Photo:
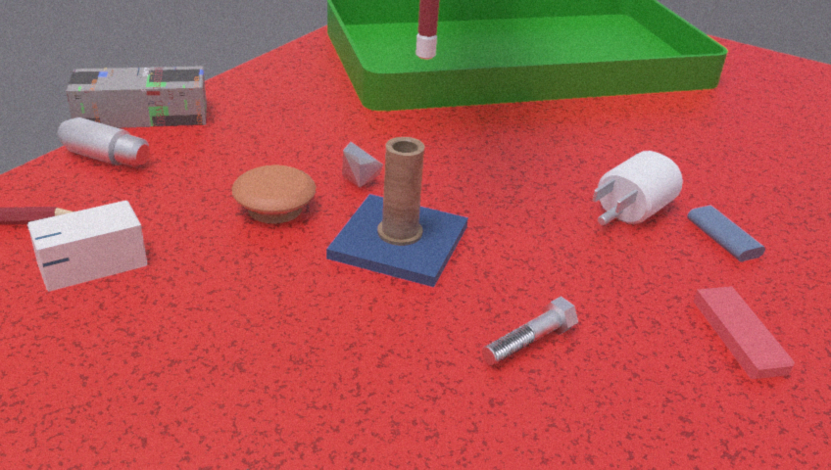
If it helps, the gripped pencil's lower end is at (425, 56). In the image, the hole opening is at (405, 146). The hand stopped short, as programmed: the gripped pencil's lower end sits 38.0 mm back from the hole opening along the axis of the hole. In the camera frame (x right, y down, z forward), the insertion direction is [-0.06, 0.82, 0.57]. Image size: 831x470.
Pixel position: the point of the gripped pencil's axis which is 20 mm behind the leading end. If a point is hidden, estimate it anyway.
(429, 8)

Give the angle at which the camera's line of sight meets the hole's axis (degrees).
61°

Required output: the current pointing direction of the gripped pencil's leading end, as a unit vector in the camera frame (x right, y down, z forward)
[-0.06, 0.82, 0.57]

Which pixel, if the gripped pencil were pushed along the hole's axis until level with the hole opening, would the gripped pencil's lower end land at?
(419, 138)

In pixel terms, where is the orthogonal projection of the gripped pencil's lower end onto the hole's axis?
(410, 62)

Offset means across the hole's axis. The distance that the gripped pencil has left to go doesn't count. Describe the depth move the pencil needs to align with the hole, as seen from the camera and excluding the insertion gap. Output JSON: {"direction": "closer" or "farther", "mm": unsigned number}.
{"direction": "closer", "mm": 7}

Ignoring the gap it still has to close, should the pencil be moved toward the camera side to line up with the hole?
Yes

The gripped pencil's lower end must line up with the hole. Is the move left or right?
left

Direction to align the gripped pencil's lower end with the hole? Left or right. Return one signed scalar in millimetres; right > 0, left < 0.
-6
